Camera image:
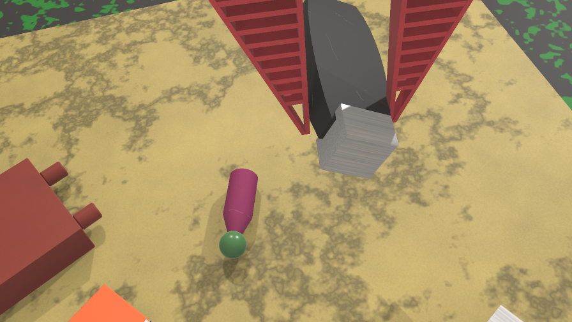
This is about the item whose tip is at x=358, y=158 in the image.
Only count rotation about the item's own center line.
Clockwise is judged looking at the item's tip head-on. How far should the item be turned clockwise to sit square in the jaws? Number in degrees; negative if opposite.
-27
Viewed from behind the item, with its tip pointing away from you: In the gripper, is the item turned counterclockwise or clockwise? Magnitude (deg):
counterclockwise, 27 deg
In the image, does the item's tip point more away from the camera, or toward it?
toward
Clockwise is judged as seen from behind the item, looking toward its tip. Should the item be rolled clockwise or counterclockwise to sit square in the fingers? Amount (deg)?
clockwise, 27 deg
